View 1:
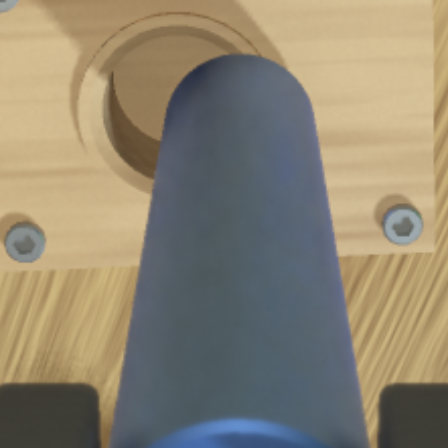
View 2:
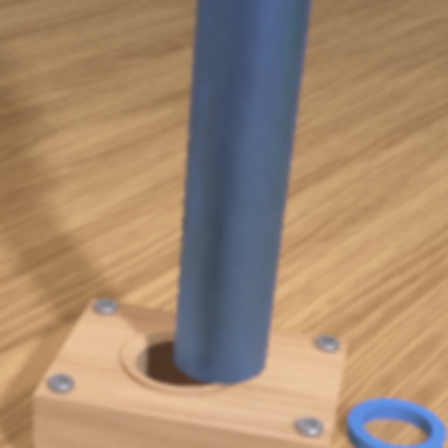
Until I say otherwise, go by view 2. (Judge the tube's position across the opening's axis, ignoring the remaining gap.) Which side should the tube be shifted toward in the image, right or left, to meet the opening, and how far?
Left, 9.5 mm
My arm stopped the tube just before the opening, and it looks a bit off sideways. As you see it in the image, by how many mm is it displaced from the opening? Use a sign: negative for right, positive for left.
-9.5 mm
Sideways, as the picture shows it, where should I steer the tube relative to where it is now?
Further left
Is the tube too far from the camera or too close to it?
Too close to the camera, by 3.5 mm.
